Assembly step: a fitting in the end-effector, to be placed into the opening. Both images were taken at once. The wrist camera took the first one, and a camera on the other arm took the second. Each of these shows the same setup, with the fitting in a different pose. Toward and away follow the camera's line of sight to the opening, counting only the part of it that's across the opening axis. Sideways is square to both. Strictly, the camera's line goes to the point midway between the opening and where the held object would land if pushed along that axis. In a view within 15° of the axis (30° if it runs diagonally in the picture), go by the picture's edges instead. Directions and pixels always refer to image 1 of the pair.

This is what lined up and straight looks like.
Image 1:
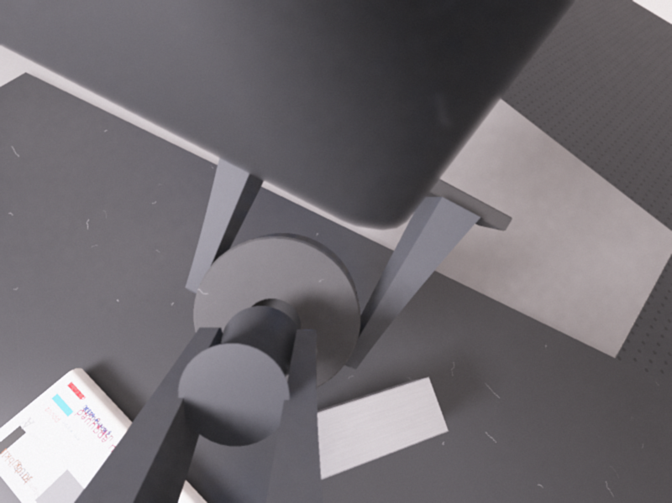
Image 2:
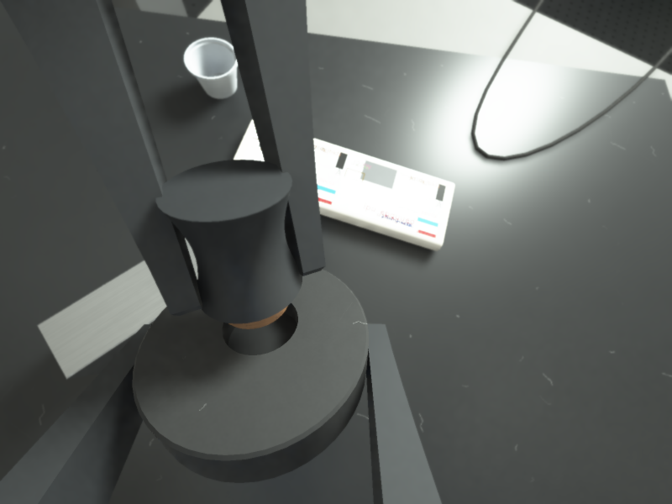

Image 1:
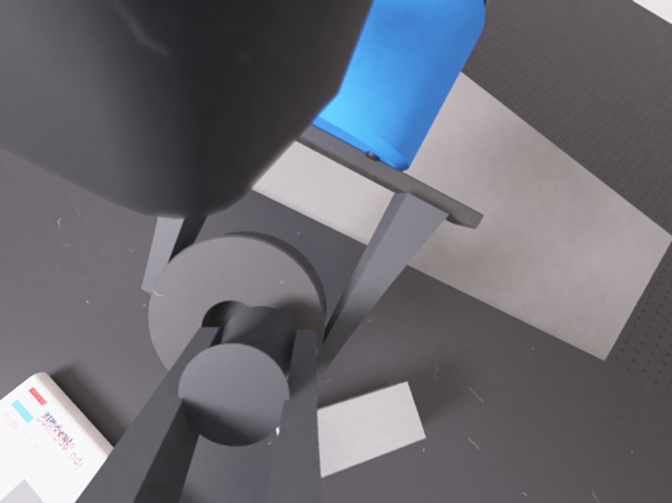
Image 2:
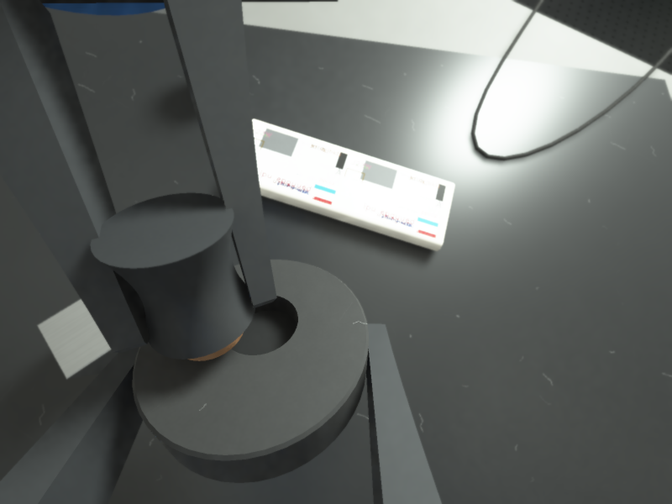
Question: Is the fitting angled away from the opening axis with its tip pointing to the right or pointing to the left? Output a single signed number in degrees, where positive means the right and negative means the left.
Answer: 0

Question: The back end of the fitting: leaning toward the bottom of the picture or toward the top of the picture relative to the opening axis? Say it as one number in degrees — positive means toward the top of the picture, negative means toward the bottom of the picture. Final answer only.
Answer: 0

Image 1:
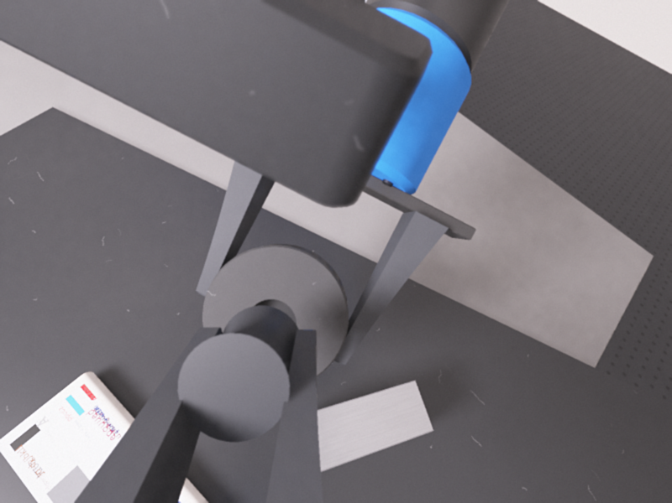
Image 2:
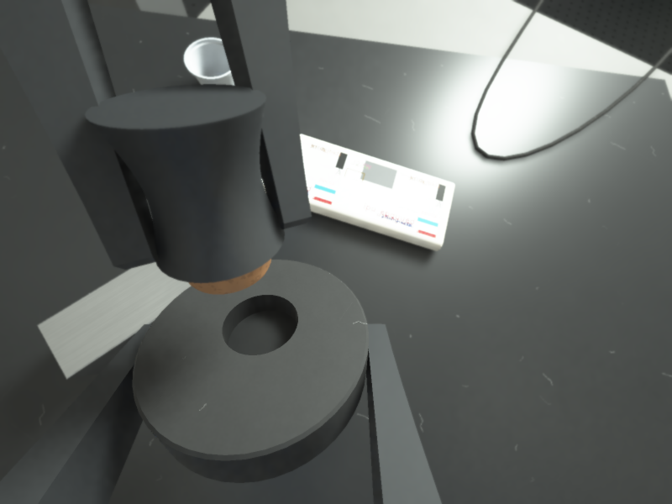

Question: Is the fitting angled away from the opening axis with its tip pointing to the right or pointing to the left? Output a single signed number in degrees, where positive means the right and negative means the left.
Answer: 0

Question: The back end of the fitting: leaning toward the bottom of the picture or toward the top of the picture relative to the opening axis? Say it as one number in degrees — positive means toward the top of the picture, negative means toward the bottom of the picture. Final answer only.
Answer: 0

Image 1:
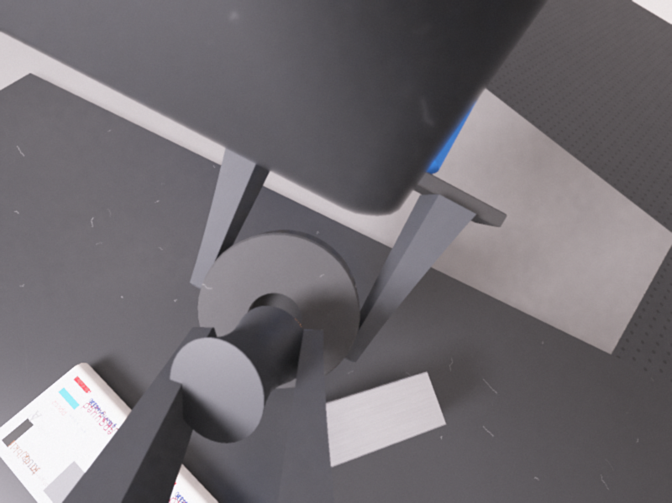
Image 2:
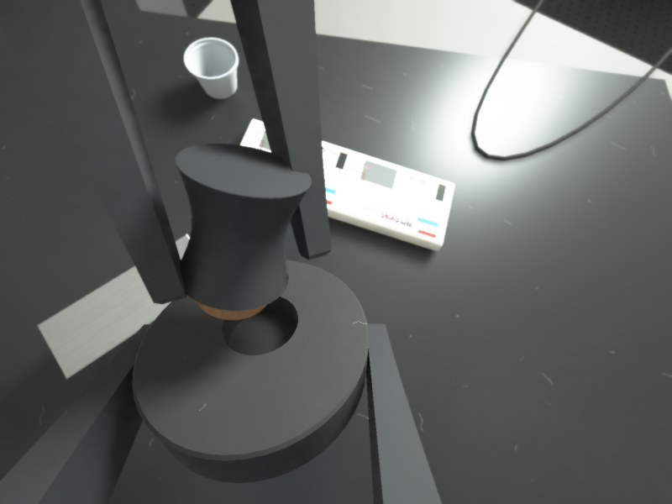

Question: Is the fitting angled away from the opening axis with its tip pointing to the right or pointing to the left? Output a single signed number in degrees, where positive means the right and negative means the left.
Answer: 15

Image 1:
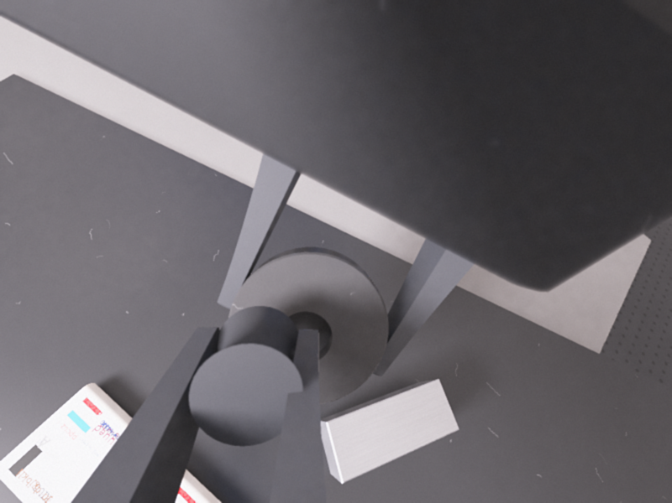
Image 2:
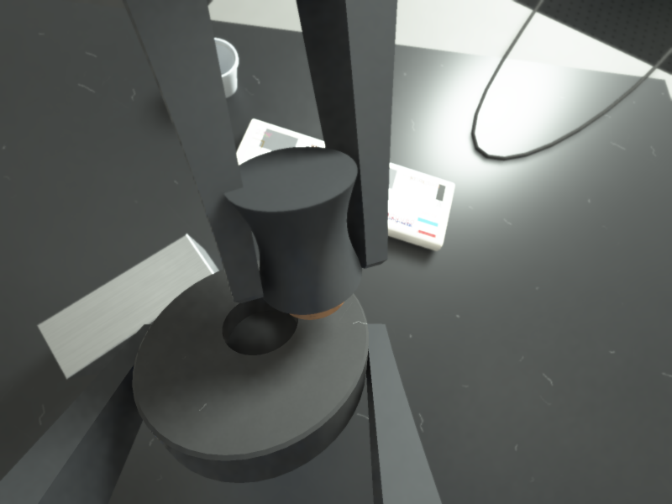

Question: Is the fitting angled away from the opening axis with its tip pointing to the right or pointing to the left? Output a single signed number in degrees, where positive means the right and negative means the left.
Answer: -5
